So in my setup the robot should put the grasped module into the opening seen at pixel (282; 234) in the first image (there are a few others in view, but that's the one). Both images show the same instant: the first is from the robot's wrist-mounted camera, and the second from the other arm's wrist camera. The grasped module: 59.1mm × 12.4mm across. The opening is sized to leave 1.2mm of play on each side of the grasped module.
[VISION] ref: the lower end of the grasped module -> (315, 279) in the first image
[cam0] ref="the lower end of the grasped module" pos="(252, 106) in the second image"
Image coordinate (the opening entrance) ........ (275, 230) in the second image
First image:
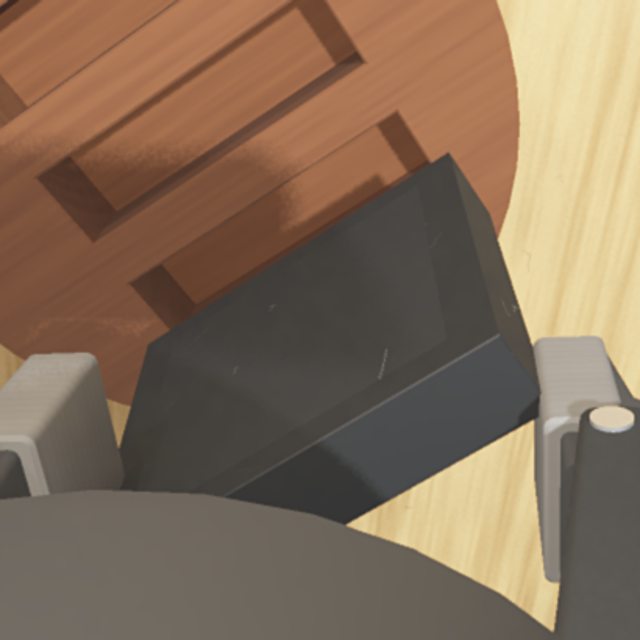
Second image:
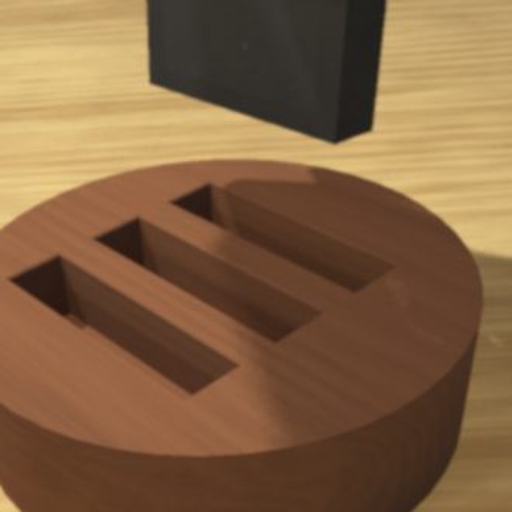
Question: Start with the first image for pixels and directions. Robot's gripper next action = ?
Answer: Swing the grasped module's tail end 5° to the left and 2° nearer to the camera, pivoting on its leading end. Move the grasped module 7.5 mm to the left and 5.5 mm further from the camera. Then guide it straight in.

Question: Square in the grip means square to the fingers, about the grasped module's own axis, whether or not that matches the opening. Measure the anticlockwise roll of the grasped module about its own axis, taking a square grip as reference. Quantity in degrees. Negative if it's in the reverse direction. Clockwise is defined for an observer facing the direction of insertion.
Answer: +29
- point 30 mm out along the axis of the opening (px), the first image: (261, 302)
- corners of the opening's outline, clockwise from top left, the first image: (128, 285), (396, 112), (441, 180), (179, 342)
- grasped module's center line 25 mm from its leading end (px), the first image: (314, 361)
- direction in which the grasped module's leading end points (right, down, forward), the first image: [-0.12, -0.57, 0.81]
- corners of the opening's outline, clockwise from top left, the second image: (168, 201), (210, 181), (397, 264), (354, 291)
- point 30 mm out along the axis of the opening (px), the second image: (274, 111)
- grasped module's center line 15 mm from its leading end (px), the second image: (254, 37)
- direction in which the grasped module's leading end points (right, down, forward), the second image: [0.01, 0.83, 0.56]
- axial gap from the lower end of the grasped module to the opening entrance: 28.1 mm
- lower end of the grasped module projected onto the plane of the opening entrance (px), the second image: (254, 215)
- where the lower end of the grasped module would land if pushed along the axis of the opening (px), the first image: (328, 218)
